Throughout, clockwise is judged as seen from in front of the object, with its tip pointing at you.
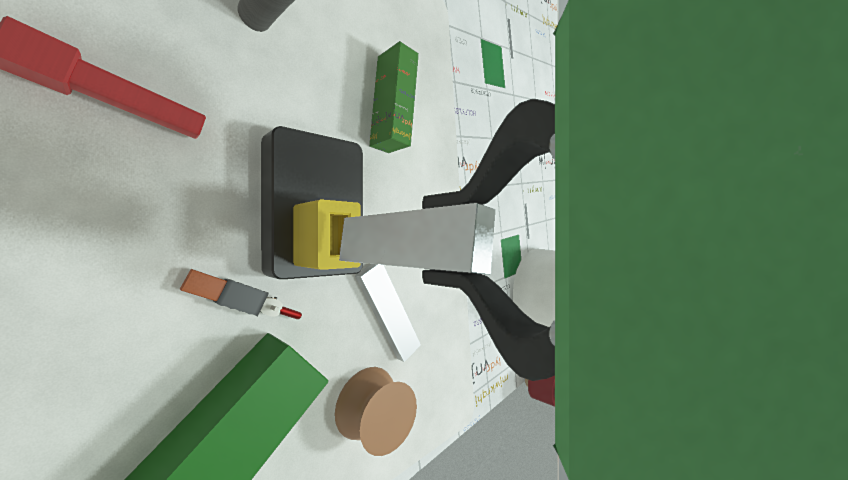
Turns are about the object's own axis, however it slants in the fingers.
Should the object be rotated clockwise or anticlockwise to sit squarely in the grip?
clockwise
